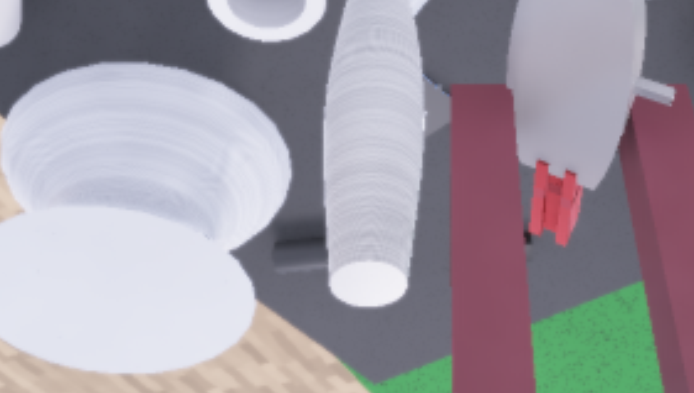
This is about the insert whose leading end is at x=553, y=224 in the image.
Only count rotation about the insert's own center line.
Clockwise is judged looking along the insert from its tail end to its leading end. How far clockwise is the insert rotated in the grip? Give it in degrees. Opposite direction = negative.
25
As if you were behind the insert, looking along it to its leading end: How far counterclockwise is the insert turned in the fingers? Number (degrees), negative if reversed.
-25
